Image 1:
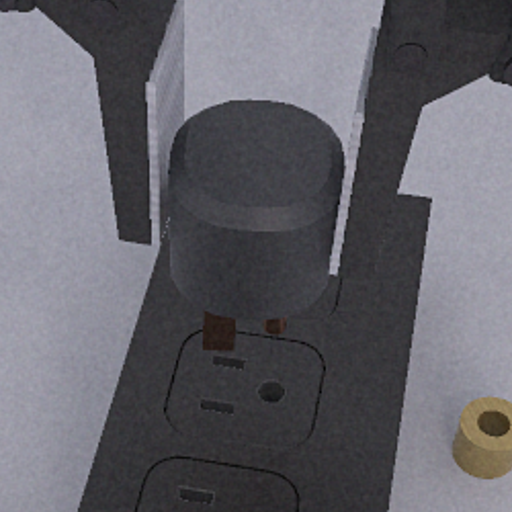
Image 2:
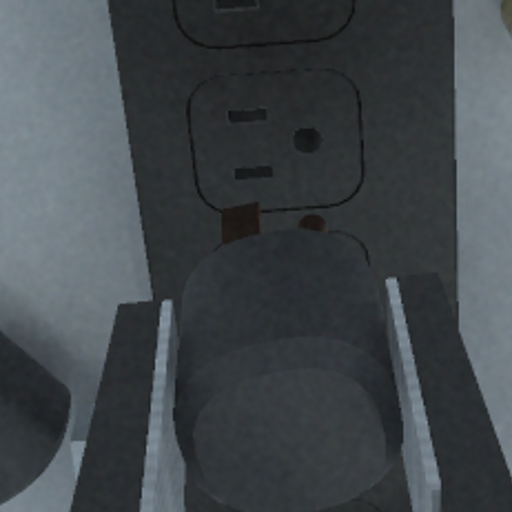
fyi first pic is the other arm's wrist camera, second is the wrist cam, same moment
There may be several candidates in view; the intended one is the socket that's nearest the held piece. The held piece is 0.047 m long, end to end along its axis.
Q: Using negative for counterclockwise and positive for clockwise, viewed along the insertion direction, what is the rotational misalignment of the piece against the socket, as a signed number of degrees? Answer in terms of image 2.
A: -8°

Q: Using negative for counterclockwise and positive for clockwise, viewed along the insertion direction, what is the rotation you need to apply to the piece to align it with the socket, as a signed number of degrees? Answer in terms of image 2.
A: +8°

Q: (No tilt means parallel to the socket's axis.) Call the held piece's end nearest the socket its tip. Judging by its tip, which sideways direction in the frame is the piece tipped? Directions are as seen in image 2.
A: Left

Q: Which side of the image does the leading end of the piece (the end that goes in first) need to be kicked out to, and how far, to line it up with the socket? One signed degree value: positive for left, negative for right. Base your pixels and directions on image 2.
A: -2°

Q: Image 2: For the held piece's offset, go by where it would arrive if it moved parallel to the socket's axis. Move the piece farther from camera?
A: No

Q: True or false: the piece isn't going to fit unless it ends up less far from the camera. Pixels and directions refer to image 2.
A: True

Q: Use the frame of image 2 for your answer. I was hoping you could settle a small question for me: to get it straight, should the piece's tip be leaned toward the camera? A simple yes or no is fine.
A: No

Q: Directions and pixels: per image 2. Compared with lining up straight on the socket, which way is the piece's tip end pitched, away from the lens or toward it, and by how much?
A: Toward the lens, 2°

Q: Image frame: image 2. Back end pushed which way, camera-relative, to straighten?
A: Toward the camera.
